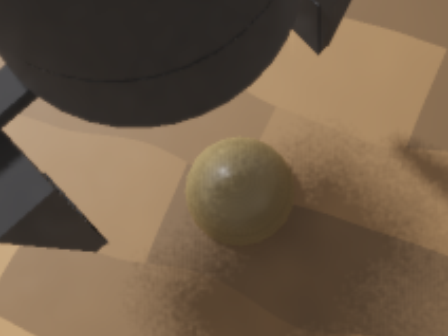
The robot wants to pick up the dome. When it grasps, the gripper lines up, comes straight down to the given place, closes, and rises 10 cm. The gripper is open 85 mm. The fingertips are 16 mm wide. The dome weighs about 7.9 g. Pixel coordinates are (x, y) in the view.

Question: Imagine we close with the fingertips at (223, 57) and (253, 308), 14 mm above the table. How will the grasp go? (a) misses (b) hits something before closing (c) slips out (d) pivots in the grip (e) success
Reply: c
